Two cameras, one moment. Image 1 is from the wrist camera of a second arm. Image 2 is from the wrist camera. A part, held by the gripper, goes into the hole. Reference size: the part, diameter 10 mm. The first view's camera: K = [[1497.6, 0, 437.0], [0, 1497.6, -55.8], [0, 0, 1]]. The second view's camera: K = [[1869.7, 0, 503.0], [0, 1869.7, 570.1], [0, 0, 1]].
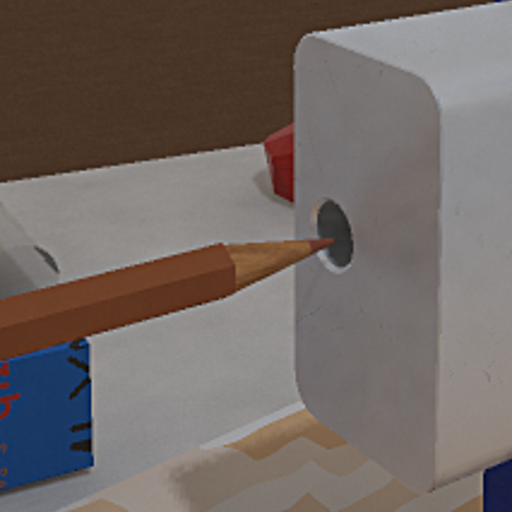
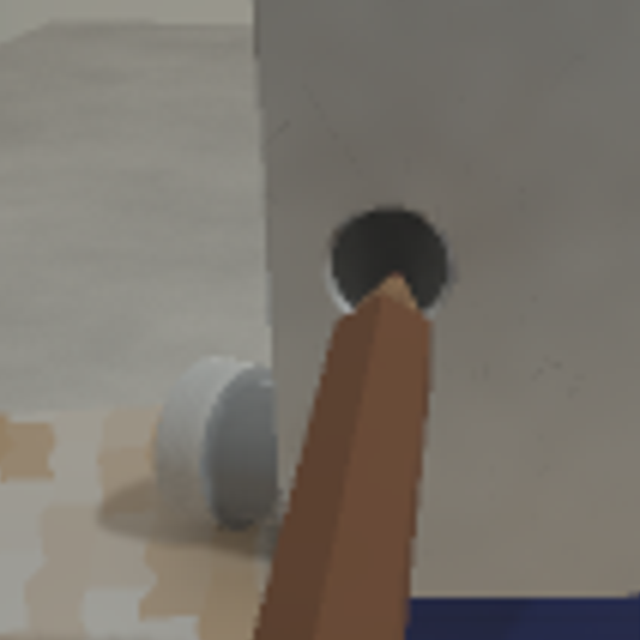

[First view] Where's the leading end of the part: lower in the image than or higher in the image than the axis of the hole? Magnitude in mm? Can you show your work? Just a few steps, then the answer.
Leading end at (332,241), hole at (331,235)
Gap along the axis ≈ 0.2 mm
Pushed straight in, it lands at (333,240)
Its miss has a component of 5.9 px down in the image
Scale that way ≈ 5.76 px/mm
Offset = 5.9 / 5.76 = 1.0 mm
Answer: Lower, 1.0 mm
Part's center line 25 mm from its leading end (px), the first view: (207,274)
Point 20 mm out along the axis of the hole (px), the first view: (232,261)
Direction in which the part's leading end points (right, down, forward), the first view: [0.79, -0.10, 0.60]
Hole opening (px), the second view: (389,267)
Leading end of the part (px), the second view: (396,275)
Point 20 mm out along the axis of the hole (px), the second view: (376,329)
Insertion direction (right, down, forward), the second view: [0.00, -0.43, 0.90]
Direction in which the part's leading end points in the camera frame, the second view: [0.00, -0.43, 0.90]
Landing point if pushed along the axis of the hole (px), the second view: (396,275)
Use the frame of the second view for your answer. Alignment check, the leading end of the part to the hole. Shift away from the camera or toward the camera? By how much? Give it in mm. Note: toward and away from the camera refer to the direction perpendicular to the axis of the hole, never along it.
Toward, 0.6 mm
